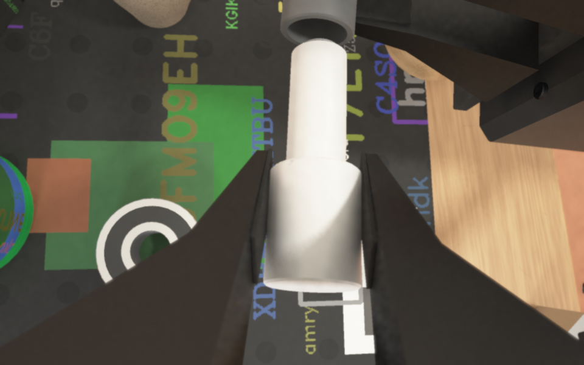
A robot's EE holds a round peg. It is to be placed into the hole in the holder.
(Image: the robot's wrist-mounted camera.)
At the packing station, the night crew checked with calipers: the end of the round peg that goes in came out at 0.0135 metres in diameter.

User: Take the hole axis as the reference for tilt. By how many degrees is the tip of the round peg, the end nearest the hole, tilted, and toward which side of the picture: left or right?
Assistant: 3° to the left

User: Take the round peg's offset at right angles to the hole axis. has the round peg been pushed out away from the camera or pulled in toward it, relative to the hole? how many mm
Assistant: pushed out away from the camera, 5.5 mm

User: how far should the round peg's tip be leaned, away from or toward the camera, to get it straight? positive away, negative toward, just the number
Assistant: -9°

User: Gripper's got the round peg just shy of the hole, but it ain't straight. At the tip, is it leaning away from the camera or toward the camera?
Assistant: Away

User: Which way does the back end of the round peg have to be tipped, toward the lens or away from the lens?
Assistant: Away from the lens

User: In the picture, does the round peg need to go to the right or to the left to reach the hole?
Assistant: It needs to go to the left.
